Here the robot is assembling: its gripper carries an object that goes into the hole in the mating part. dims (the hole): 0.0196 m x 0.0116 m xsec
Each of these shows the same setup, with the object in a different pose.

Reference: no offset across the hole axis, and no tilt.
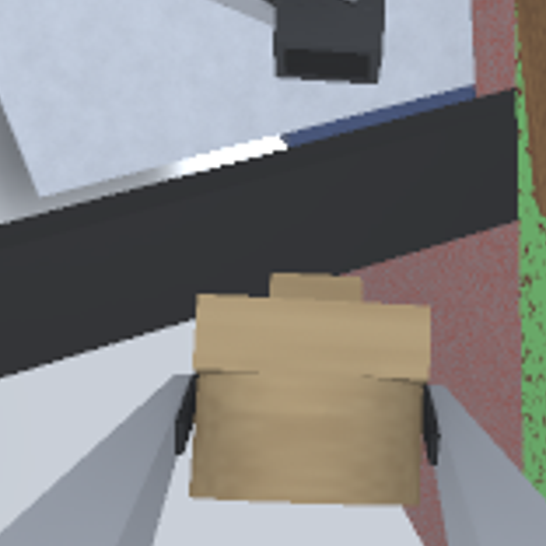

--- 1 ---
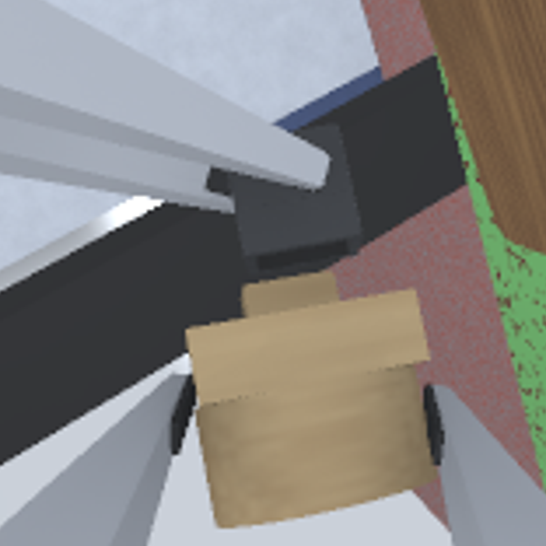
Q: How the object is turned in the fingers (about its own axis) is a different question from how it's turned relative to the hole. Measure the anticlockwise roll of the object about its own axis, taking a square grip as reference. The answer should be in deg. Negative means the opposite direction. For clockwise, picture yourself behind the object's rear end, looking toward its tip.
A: -8
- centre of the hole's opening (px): (304, 255)
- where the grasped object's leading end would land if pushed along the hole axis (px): (282, 265)
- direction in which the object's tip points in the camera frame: [-0.20, -0.98, 0.08]
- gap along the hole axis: 0.37 cm

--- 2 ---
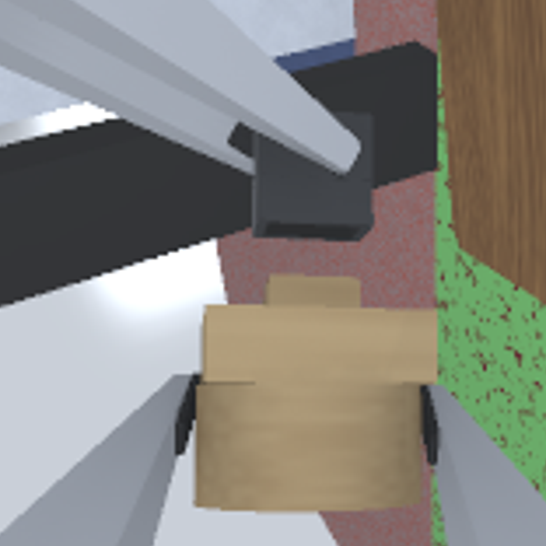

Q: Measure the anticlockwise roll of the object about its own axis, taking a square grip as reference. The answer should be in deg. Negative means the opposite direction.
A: -9
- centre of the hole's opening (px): (311, 231)
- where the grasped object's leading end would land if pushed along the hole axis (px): (311, 231)
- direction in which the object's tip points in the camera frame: [0.00, -0.99, 0.12]
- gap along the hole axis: 1.06 cm

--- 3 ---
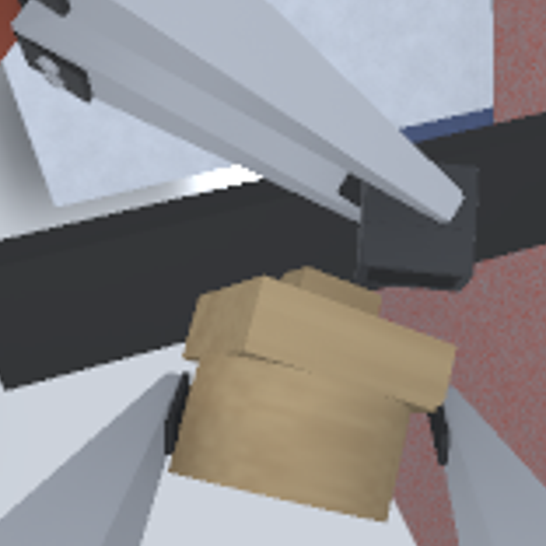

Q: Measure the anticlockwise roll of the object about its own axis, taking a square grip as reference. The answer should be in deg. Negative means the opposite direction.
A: -27
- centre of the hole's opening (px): (412, 279)
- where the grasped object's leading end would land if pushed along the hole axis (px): (334, 271)
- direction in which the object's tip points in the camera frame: [0.22, -0.95, 0.21]
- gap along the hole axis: 0.27 cm

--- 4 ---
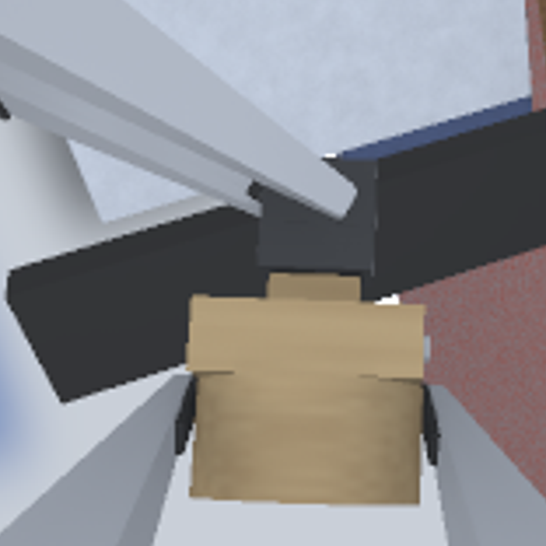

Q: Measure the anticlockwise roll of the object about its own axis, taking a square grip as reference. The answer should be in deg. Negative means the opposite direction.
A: 4
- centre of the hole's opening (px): (317, 277)
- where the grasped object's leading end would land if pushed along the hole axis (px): (316, 277)
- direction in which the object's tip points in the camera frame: [0.04, -0.98, 0.19]
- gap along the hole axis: 0.08 cm
